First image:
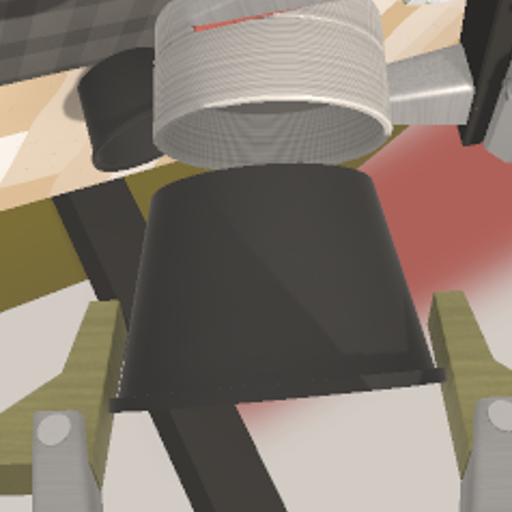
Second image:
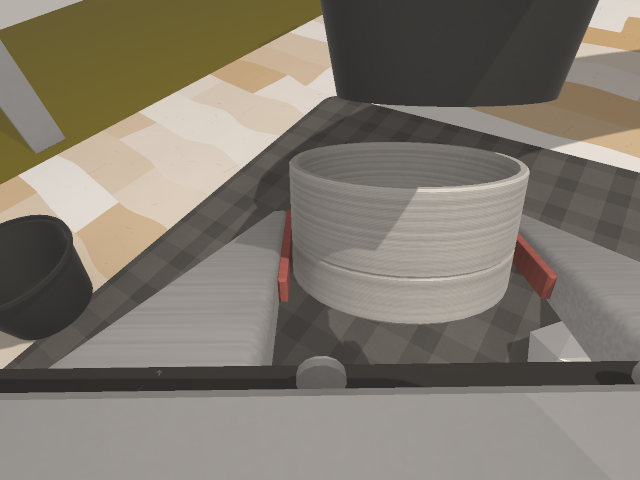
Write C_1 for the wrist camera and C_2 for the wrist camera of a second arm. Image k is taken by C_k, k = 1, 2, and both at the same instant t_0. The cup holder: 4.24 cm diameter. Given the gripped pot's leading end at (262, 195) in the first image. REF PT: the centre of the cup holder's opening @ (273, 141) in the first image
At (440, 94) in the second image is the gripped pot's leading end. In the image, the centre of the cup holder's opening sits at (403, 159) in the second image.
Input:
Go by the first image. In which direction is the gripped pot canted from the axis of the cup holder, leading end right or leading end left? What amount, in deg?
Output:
Left, 2°
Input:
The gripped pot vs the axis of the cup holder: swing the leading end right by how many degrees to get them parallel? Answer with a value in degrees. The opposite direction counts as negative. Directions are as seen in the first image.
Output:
2
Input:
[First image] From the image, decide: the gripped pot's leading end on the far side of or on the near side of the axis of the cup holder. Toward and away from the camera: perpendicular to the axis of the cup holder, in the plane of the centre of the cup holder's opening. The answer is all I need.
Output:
Near side
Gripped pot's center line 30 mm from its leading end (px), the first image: (277, 373)
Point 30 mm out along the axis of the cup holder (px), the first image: (279, 302)
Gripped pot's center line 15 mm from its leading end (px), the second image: (449, 3)
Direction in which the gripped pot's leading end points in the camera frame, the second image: [0.02, 0.91, 0.42]
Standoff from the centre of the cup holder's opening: 12 mm
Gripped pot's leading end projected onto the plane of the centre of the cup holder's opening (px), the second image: (433, 157)
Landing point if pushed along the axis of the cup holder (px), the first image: (260, 131)
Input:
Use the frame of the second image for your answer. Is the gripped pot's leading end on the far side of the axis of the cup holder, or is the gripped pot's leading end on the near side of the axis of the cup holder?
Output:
Far side
